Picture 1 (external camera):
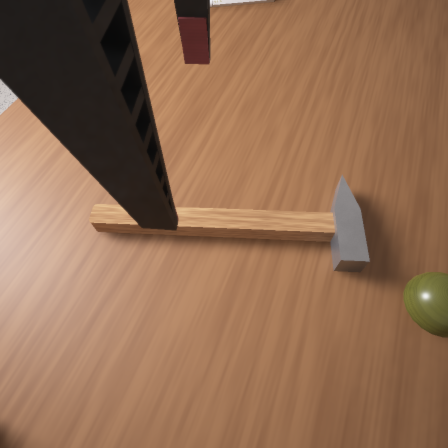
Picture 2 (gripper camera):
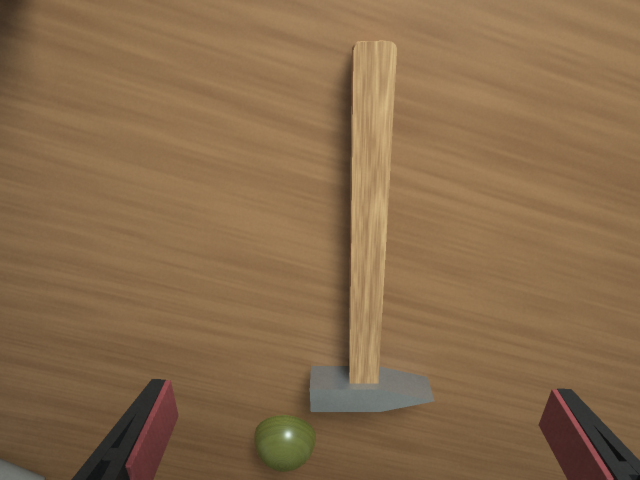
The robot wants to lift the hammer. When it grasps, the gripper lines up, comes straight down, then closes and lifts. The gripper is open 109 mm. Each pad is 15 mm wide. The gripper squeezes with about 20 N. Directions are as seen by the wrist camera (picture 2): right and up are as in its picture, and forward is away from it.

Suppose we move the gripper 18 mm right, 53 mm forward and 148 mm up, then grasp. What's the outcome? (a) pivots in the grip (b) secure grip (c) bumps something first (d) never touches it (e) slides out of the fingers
d
